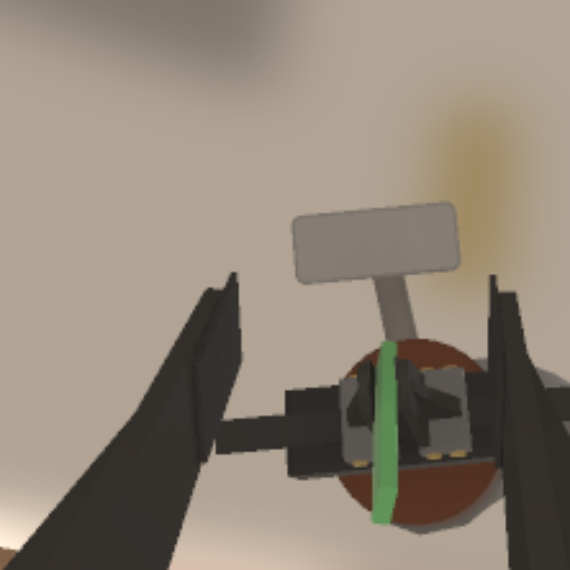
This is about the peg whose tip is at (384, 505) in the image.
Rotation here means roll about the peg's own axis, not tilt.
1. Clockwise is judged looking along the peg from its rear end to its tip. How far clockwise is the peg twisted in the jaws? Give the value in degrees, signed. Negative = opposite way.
-18
